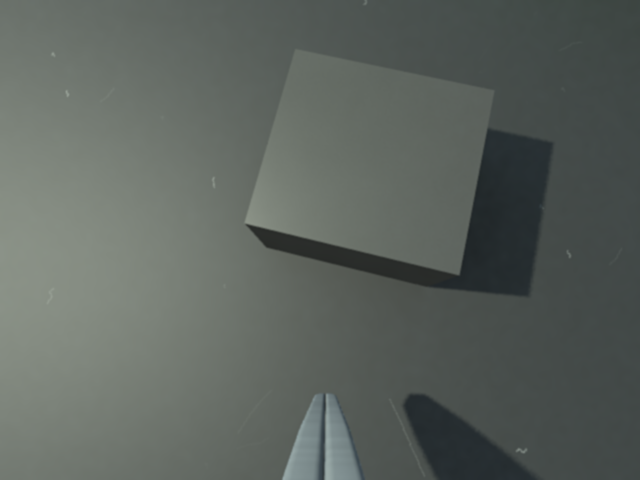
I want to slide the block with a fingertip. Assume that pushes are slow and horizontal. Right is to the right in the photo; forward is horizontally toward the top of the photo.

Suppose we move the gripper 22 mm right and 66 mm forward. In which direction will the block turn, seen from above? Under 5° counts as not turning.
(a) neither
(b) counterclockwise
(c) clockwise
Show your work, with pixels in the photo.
The push goes from (325, 398) to (390, 192).
In the photo, it goes mostly up.
The center of mass is at (366, 178). Projected to the push's height, it's at (370, 160).
The push's line passes right of the center of mass.
Pushing up, right of the center of mass, turns it counterclockwise.
Answer: b
